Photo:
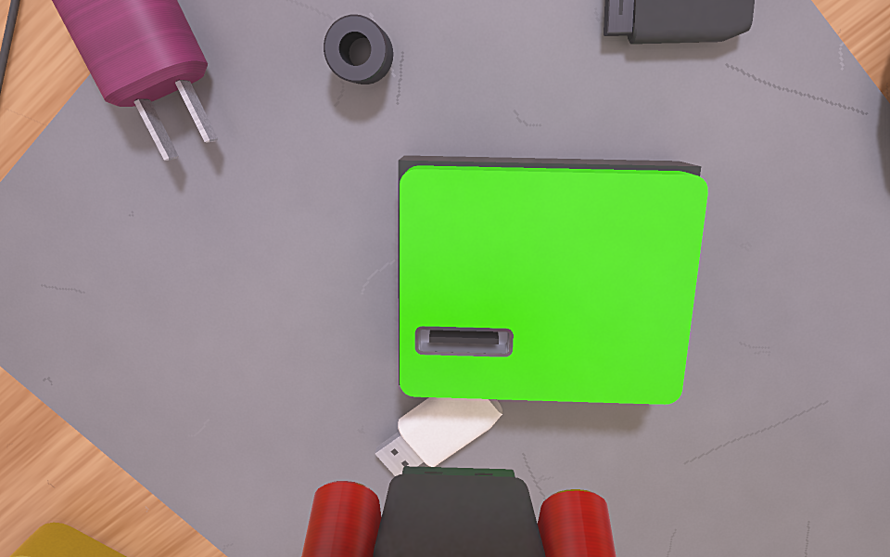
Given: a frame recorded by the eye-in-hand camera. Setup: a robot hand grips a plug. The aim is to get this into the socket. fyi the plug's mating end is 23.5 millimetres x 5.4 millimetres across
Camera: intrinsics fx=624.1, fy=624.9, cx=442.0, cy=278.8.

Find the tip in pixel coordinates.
(458, 479)
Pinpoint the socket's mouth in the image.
(463, 341)
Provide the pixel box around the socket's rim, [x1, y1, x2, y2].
[418, 329, 509, 353]
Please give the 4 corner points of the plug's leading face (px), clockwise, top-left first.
(403, 465), (514, 468), (513, 493), (402, 489)
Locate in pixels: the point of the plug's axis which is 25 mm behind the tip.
(458, 542)
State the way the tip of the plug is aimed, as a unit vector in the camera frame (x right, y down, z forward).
[0.02, -0.12, 0.99]
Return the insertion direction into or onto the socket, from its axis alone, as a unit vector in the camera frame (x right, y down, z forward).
[0.03, -0.26, 0.96]
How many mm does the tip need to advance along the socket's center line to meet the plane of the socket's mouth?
40.6 mm
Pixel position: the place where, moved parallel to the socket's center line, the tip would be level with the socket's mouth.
(459, 394)
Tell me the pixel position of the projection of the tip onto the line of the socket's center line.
(464, 412)
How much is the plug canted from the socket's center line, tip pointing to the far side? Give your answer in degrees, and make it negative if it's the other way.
9
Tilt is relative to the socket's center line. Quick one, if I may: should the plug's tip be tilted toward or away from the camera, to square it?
Toward
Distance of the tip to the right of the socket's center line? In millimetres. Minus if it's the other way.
-1.1
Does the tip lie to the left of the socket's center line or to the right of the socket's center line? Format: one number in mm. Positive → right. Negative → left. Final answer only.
-1.1
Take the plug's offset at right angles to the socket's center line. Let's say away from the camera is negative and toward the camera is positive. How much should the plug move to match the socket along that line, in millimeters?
+15.6 mm
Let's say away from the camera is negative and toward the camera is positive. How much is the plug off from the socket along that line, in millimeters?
-15.6 mm
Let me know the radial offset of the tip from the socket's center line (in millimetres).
15.6 mm
